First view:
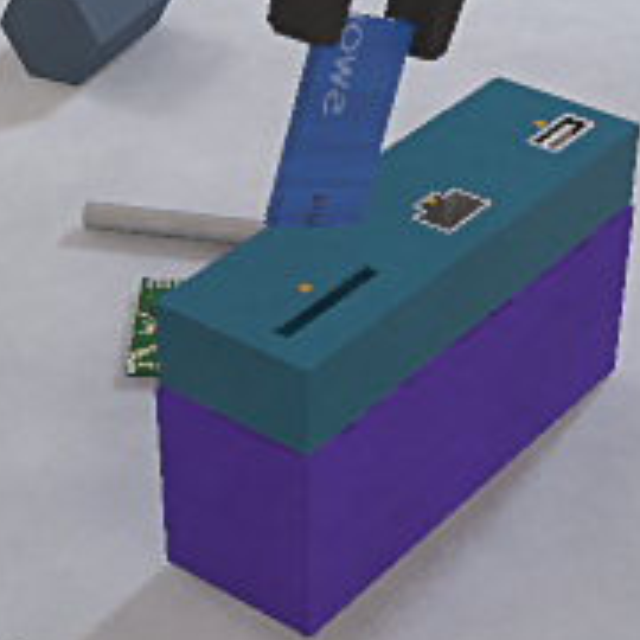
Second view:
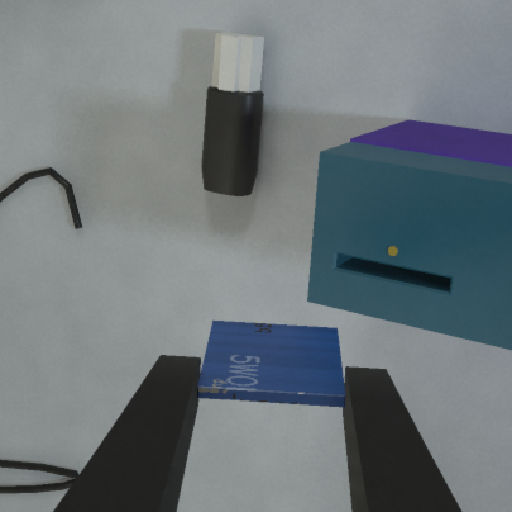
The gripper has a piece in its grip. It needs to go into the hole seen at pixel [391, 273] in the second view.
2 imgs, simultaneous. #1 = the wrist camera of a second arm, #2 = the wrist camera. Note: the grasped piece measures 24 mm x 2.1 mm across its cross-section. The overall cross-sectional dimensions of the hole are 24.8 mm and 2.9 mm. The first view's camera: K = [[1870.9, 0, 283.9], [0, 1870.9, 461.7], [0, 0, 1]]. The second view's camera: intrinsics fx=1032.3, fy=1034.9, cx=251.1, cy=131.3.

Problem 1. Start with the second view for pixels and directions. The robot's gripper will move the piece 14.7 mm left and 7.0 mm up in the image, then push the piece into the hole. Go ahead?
No. That move goes the wrong way. Tilt the piece's rear end 25° left, pivoting on its leading end. Shift the piece 14.7 mm right and 7.0 mm up in the image. Then push it straight in.
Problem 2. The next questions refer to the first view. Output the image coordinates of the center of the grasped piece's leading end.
(313, 225)
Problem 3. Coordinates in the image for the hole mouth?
(327, 299)
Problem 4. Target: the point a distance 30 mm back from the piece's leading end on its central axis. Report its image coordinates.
(365, 29)
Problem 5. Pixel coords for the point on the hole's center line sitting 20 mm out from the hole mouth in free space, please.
(327, 194)
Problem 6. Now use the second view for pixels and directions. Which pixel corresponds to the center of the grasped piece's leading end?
(274, 328)
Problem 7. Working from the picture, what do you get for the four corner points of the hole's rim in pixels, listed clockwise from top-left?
(336, 254), (450, 278), (448, 292), (334, 267)
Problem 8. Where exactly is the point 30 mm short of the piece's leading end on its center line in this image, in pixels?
(271, 392)
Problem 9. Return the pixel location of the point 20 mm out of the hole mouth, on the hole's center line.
(354, 298)
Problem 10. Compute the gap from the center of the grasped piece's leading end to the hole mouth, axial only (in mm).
24.1 mm
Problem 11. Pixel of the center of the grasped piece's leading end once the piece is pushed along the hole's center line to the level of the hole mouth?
(325, 296)
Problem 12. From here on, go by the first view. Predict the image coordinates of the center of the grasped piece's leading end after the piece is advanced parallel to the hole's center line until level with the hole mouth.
(313, 355)
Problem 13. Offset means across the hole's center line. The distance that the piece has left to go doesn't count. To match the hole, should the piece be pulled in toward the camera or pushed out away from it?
Pushed out
